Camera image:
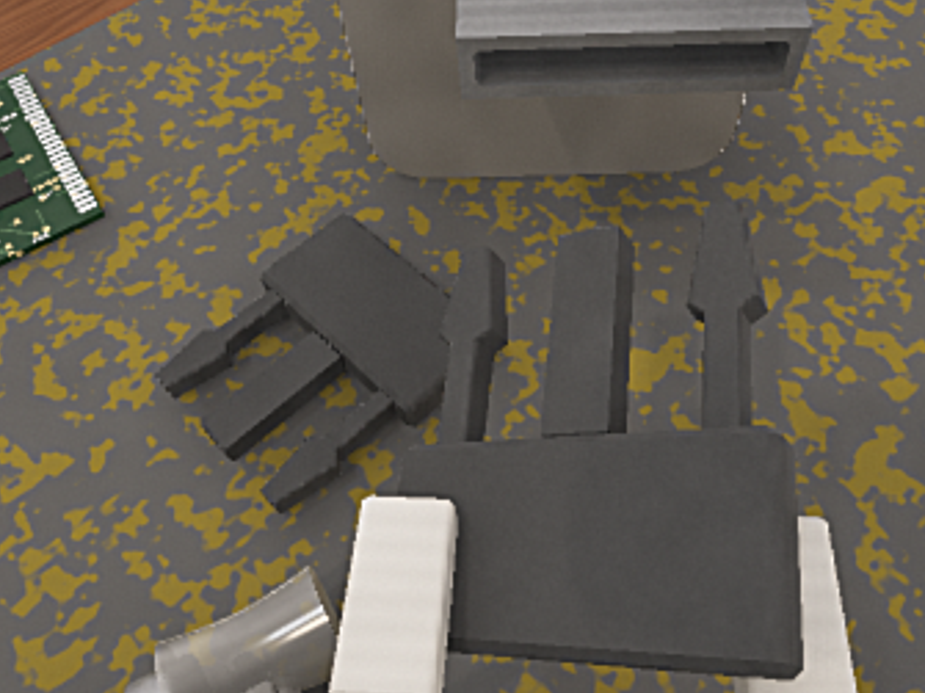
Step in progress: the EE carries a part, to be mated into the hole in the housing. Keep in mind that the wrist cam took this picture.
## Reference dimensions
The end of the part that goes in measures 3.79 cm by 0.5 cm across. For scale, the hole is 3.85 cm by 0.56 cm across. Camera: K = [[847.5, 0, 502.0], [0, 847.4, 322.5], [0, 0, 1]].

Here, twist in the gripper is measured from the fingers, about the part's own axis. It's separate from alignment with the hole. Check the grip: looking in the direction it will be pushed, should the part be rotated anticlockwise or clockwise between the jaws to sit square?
It should be rotated clockwise between the jaws.
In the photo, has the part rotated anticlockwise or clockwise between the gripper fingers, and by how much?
It has rotated 26° anticlockwise between the fingers.
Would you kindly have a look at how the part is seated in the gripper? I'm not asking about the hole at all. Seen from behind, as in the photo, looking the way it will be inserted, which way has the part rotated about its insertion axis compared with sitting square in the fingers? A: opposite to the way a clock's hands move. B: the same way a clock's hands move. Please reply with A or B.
A
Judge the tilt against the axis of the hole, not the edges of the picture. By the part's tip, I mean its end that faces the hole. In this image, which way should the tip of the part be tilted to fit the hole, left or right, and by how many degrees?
Left, 8 degrees
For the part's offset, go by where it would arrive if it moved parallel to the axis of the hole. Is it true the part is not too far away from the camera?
No
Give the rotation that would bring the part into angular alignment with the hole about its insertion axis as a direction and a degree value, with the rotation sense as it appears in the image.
clockwise 26 deg
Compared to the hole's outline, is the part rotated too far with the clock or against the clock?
against
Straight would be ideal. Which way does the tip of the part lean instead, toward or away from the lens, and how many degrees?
Toward the lens, 8°
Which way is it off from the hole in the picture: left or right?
Left
